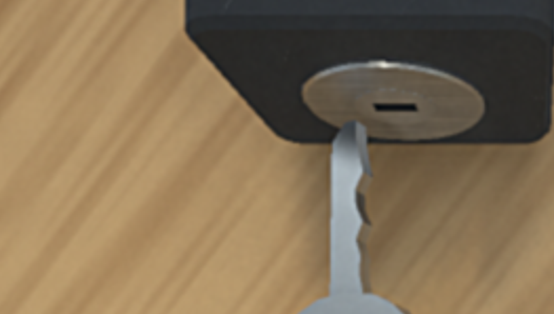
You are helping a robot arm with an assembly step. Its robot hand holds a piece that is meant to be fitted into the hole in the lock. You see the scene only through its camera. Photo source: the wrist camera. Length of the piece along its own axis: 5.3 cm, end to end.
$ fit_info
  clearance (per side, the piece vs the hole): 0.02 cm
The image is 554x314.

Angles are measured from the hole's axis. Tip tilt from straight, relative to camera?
2° away from the camera.
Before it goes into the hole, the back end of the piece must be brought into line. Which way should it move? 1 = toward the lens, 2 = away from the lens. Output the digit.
2
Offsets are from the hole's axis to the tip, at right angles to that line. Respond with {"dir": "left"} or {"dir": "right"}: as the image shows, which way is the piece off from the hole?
{"dir": "left"}
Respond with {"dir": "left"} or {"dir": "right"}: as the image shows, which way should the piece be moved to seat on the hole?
{"dir": "right"}
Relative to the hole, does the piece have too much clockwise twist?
No.
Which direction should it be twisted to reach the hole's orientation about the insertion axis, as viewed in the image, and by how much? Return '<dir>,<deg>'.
clockwise,22
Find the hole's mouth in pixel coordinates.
x=395, y=107
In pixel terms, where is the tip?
x=355, y=124
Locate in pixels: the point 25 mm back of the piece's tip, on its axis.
x=352, y=288
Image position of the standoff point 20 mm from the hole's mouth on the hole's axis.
x=395, y=239
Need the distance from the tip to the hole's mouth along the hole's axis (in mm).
2.7 mm
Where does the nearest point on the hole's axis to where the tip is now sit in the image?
x=395, y=125
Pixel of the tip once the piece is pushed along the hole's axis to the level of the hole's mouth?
x=355, y=106
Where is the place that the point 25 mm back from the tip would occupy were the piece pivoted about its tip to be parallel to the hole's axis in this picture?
x=354, y=289
